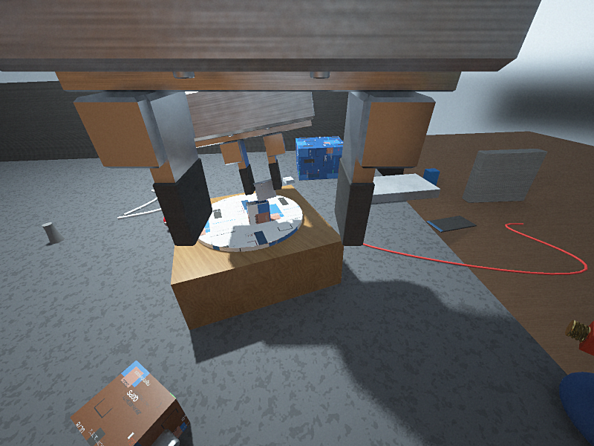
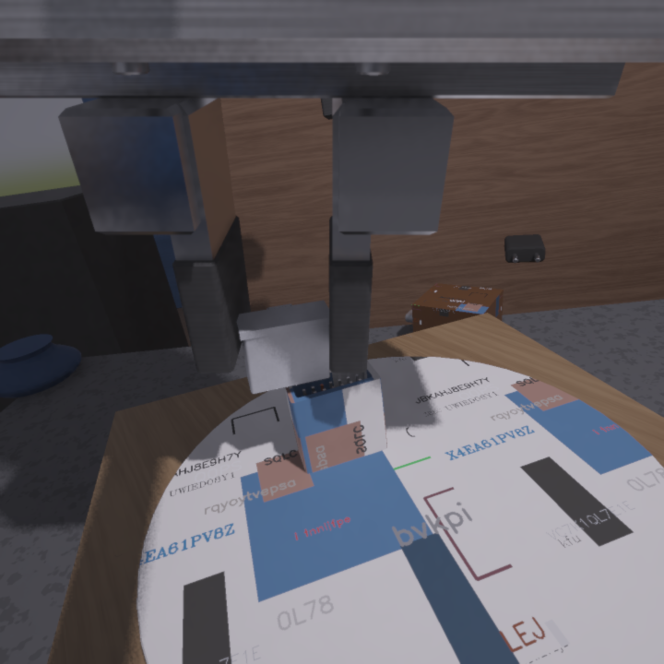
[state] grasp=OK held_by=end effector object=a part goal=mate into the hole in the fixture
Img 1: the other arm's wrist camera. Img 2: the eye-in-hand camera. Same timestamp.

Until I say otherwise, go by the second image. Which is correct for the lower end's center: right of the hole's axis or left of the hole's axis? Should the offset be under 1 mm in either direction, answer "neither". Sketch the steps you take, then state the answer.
Lower end at (288, 377), hole at (331, 380)
Gap along the axis ≈ 3.3 mm
Pushed straight in, it lands at (290, 387)
Its miss has a component of 41.0 px left
Scale that way ≈ 3.79 px/mm
Offset = 41.0 / 3.79 = 10.8 mm
Answer: Left
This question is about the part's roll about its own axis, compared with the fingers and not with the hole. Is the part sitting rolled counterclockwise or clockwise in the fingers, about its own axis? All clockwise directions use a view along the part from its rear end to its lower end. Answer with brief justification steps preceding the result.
Across its lower end, its midline runs from (249, 385) to (326, 369)
Square in the fingers, that would run from (249, 377) to (328, 377)
So it's rolled about 18° counterclockwise
Answer: Counterclockwise
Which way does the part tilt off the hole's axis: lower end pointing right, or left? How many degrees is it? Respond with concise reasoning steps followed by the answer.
Lower end at (288, 377)
10 mm back along its center line: (286, 346)
If it were straight, that would be at (281, 343)
The difference has a component of 4.5 px right
At about 4.05 px/mm, that's 4.5 / 4.05 = 1.1 mm
Its rear end leans asin(1.1 / 10) = 6° that way, so its lower end points left
Answer: Left, 6°
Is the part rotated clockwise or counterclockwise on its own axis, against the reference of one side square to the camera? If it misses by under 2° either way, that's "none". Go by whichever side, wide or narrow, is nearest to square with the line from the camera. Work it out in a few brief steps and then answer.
Across its lower end, its midline runs from (249, 385) to (326, 369)
Square to the camera, that would run from (248, 380) to (327, 373)
So it's rolled about 11° counterclockwise
Answer: Counterclockwise
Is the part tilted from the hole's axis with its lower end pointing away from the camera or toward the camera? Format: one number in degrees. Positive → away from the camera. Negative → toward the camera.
9
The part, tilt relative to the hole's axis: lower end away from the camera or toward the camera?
Away
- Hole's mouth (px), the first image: (257, 202)
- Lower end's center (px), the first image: (266, 198)
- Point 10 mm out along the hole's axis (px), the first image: (256, 194)
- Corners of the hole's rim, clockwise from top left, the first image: (247, 202), (265, 199), (267, 202), (248, 205)
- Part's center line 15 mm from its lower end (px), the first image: (263, 185)
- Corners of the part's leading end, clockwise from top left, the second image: (247, 376), (322, 361), (330, 378), (251, 395)
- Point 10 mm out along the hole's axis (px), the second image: (325, 347)
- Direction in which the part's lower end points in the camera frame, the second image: [0.00, 0.82, 0.57]
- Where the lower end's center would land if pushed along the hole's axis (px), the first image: (267, 201)
